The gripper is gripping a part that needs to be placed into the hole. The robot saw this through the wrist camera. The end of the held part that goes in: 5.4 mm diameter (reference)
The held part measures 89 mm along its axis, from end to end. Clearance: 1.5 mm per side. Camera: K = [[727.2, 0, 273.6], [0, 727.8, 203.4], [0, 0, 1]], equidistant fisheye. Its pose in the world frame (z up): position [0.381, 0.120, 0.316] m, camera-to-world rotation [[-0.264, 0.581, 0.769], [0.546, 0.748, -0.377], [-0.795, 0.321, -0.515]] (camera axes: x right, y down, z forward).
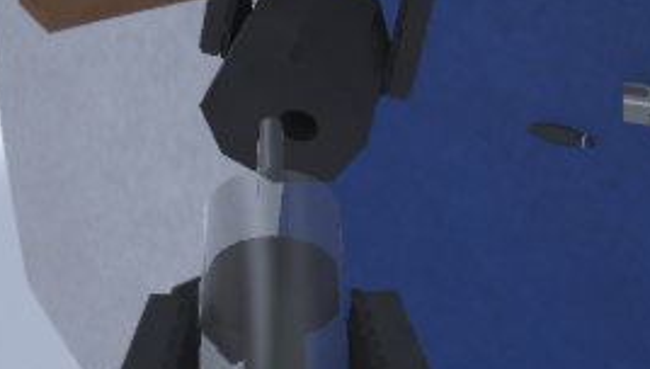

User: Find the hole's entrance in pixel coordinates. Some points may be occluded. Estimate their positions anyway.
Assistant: x=298, y=126

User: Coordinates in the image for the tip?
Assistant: x=271, y=125

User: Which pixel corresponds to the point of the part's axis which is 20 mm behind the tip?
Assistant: x=272, y=210

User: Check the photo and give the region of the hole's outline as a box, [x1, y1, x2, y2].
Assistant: [278, 110, 318, 141]

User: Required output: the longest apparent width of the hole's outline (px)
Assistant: 42

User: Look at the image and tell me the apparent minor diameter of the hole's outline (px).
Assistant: 30

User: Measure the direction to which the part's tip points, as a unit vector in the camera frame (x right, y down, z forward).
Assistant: [-0.01, -0.77, 0.63]

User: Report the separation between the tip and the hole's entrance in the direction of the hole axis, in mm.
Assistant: 9

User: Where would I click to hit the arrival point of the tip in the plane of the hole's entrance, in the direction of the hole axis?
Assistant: x=283, y=96

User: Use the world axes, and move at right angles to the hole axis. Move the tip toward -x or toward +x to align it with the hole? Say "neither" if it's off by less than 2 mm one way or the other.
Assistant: +x

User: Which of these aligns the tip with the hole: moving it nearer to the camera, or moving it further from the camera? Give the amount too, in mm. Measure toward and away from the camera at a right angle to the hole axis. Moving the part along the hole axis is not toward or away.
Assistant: 6 mm further

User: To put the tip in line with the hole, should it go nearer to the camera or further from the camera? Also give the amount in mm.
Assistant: 6 mm further

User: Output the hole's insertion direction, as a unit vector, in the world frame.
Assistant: [0.00, -0.63, -0.77]

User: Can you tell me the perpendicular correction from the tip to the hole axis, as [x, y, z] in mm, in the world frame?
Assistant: [5.8, 3.8, -3.1]

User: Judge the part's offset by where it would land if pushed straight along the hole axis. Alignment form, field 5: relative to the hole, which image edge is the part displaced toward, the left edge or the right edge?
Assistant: Left edge

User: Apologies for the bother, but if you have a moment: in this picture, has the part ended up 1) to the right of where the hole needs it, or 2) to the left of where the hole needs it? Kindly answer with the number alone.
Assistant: 2
